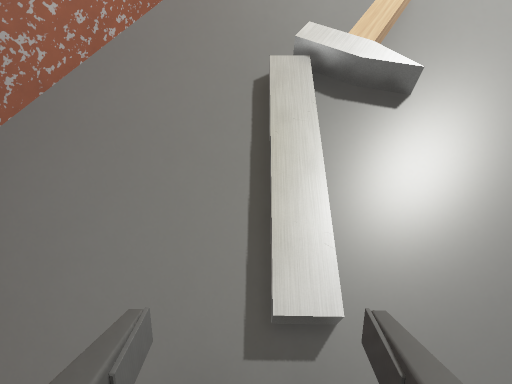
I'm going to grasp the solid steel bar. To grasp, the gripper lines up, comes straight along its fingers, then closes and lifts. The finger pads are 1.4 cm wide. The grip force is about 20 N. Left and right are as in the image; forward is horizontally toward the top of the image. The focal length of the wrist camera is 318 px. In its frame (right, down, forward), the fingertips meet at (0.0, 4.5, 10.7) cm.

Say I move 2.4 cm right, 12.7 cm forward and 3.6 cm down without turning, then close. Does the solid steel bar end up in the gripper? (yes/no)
yes
